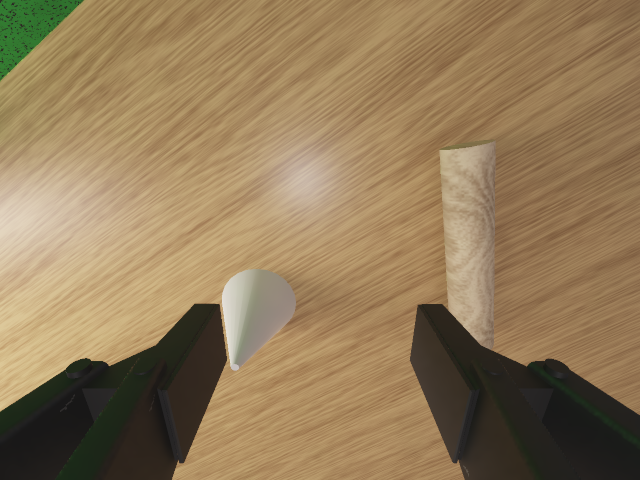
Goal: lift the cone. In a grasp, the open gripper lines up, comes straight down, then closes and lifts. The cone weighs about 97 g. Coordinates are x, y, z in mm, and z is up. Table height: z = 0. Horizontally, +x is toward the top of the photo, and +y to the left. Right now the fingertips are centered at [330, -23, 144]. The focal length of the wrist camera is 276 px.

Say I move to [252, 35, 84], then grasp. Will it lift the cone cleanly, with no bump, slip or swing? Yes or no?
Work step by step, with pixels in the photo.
Open fingertips: [178, 372] and [281, 372]
Their height above the table: 84 mm
Way in: clear.
Between the pads: nothing. They close 5 mm short of it.
Answer: No

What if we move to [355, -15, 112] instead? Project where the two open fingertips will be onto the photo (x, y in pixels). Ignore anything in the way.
[222, 236] and [376, 236]

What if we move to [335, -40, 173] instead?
[252, 390] and [521, 390]

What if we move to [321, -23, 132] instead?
[236, 330] and [400, 330]

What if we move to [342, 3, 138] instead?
[151, 294] and [337, 294]
